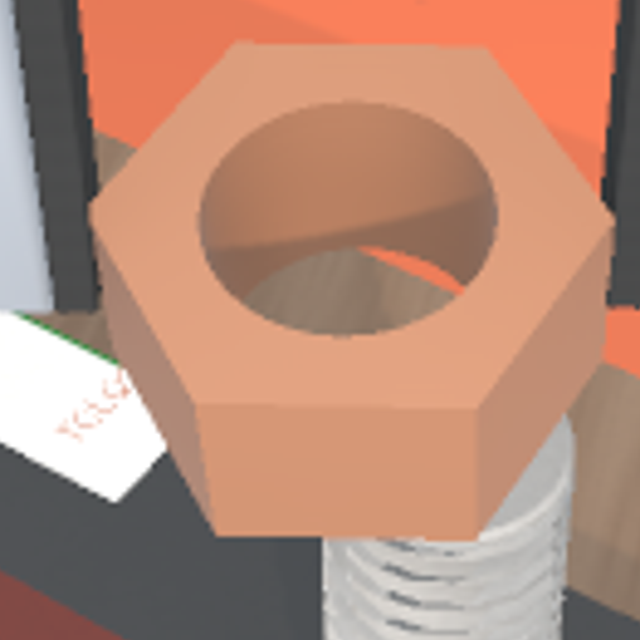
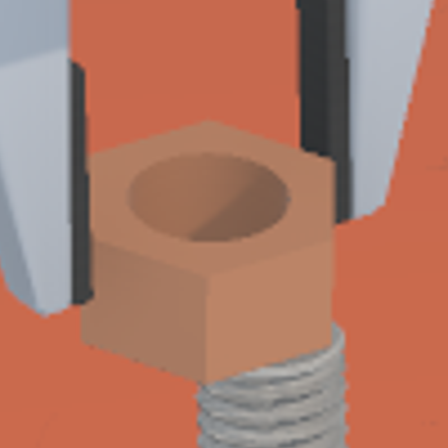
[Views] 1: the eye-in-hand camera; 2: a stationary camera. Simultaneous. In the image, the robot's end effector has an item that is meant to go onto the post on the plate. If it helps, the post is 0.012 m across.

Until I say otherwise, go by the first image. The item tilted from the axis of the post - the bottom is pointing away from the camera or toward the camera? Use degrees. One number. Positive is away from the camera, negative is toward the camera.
8
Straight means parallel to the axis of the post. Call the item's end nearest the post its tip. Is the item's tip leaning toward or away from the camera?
It's leaning away from the camera.
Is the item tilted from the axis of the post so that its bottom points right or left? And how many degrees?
right, 2°
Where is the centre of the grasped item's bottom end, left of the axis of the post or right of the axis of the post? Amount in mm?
left, 4.2 mm
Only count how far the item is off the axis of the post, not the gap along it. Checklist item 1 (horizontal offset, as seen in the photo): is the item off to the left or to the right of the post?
Left
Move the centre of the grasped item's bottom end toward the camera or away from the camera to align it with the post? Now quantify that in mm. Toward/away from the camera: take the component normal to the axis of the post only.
toward, 2.4 mm
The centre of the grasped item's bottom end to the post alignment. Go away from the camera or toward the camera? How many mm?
toward, 2.4 mm
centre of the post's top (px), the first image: (448,439)
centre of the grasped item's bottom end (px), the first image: (357,357)
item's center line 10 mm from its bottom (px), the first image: (348,217)
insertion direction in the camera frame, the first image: [0.00, 0.70, 0.71]
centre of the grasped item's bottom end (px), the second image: (206,306)
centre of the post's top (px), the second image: (270,335)
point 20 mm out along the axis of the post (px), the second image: (263,104)
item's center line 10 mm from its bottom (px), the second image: (208,199)
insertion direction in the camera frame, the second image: [-0.02, 0.90, 0.44]
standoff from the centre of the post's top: 2.7 mm
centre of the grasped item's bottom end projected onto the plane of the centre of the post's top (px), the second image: (207,337)
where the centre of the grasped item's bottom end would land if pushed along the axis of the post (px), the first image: (357,398)
